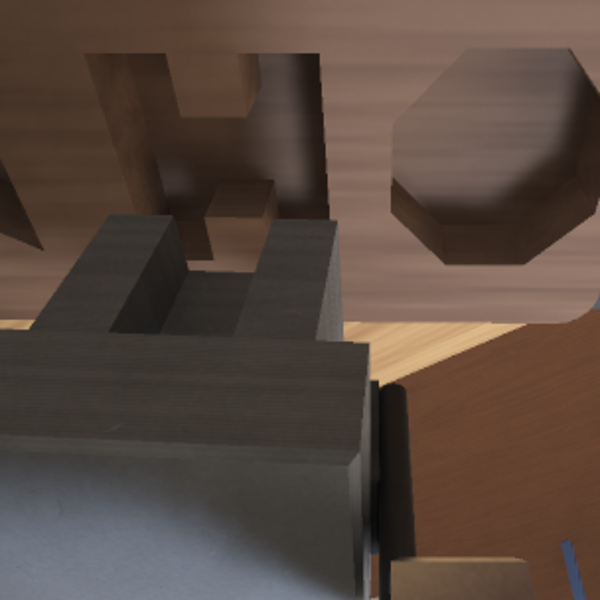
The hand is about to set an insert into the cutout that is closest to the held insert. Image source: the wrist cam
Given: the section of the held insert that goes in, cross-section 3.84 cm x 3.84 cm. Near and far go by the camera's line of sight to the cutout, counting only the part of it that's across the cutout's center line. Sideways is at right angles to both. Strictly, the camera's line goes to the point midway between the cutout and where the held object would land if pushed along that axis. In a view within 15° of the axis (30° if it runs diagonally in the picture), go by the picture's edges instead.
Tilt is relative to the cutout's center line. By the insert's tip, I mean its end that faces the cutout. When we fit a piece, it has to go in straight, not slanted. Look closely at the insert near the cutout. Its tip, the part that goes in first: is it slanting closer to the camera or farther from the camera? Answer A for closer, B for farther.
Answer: A
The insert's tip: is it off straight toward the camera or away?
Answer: Toward, by 3°.
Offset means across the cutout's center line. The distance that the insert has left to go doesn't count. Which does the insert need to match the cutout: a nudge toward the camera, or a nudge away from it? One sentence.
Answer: It needs a nudge toward the camera.
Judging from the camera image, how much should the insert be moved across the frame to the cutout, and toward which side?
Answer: 12 mm toward the left
